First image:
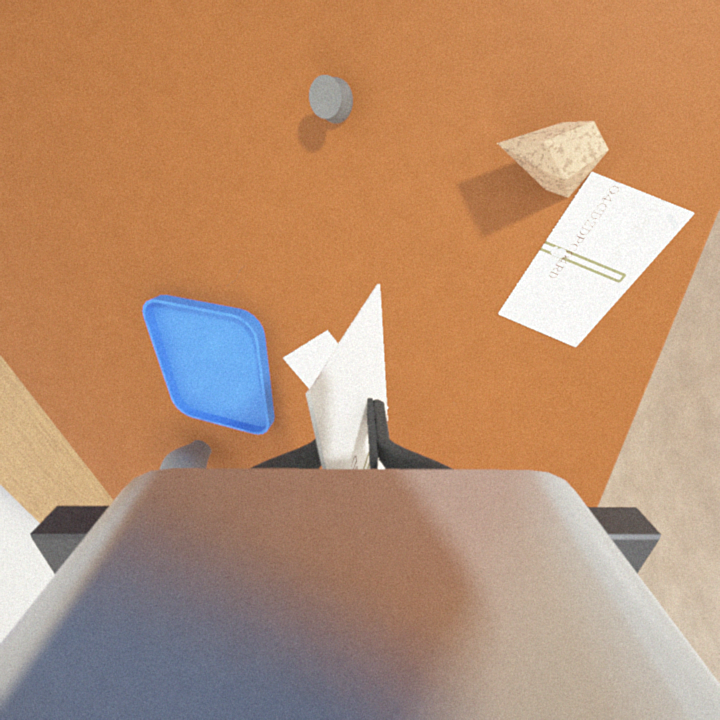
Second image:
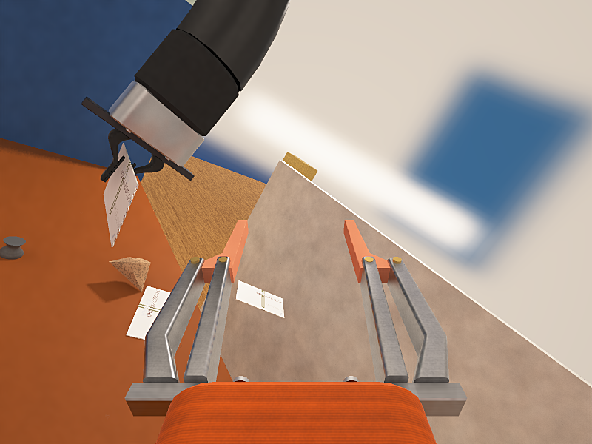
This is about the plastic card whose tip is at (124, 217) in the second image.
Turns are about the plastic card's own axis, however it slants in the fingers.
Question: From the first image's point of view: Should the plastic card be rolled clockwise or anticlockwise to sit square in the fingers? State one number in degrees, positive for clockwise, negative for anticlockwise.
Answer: -16

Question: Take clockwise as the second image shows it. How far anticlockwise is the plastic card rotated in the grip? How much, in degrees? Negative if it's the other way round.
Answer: 16

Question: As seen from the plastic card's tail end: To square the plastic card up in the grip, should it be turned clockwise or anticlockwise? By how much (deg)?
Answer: Anticlockwise, 16°

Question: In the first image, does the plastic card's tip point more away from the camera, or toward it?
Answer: Away
